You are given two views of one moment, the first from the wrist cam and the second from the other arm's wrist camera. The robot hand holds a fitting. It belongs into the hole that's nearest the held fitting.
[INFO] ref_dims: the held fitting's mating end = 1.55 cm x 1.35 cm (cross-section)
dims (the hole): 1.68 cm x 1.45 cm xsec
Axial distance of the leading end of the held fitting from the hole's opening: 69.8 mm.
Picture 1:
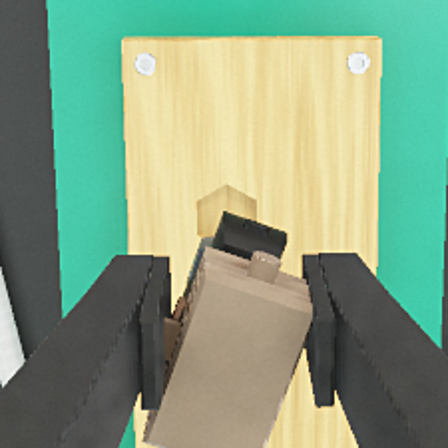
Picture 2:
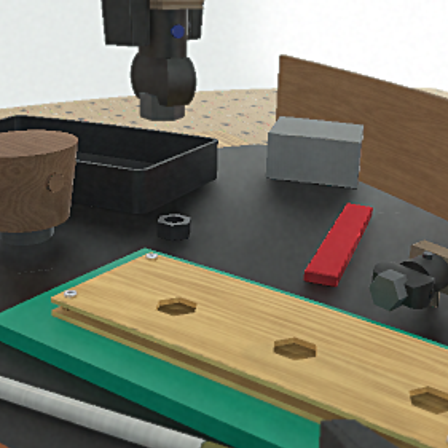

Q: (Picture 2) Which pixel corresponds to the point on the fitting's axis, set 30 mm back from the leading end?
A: (162, 31)

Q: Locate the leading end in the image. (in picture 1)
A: (230, 269)

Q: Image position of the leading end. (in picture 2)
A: (162, 117)

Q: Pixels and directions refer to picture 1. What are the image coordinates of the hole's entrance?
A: (227, 217)

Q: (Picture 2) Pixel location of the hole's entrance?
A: (176, 306)

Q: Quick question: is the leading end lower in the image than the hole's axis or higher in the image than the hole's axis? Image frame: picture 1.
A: higher

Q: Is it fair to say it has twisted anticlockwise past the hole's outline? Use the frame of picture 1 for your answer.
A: No

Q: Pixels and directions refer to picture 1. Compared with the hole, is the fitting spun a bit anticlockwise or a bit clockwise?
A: clockwise

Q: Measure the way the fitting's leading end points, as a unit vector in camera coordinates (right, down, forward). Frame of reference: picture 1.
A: [-0.03, -0.23, 0.97]

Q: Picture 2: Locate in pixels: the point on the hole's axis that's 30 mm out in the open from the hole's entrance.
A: (177, 230)

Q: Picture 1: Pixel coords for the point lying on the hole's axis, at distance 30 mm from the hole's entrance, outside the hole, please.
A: (226, 251)

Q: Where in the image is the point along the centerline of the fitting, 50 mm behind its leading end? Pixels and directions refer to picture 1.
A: (229, 377)

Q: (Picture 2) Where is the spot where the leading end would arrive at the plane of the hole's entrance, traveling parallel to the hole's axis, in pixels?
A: (161, 299)

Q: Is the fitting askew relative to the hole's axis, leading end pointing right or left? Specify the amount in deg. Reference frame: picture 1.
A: 0.0°

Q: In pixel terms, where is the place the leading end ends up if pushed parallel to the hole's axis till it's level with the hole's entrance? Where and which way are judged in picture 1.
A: (231, 185)
